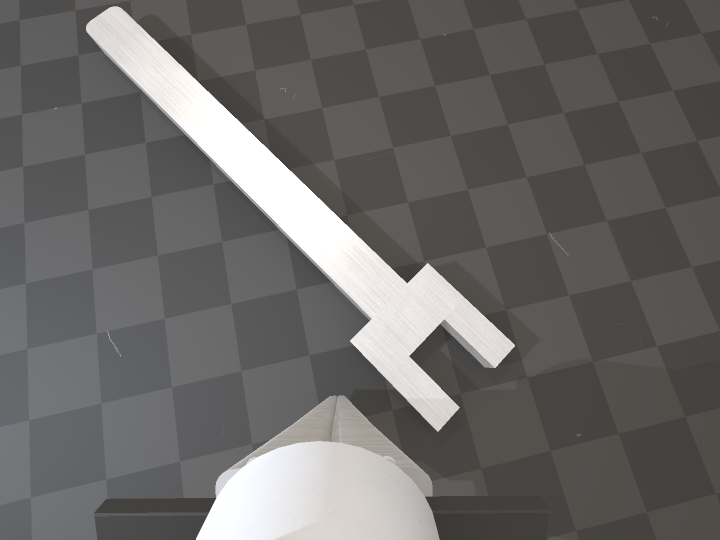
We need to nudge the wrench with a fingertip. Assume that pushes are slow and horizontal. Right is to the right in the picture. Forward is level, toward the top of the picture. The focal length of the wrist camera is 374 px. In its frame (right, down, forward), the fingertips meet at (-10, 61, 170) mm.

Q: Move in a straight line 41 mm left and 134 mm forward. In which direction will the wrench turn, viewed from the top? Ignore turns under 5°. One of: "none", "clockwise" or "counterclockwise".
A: none

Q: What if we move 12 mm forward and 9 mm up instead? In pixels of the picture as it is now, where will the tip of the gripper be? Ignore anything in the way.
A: (337, 376)

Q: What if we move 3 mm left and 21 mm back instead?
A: (330, 454)
